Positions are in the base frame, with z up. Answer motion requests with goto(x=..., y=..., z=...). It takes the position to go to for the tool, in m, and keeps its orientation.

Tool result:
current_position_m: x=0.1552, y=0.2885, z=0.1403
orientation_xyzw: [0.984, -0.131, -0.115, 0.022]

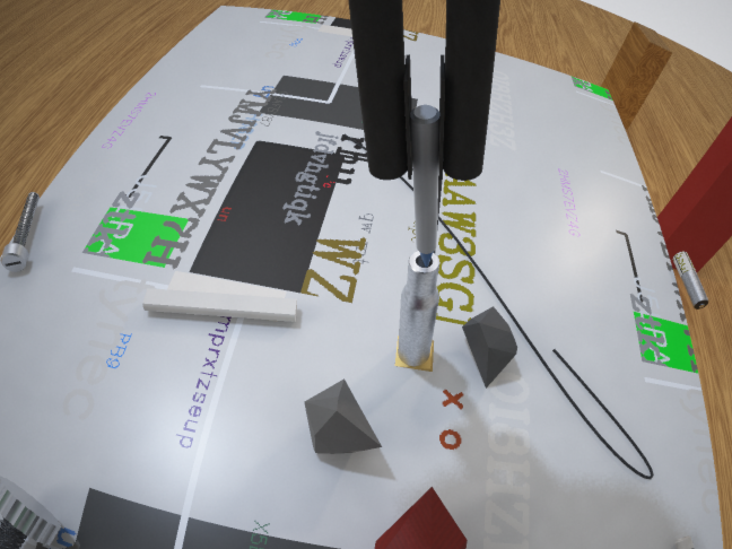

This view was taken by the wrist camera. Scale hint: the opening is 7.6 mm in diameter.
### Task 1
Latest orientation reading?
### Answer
[0.984, -0.131, -0.115, 0.022]
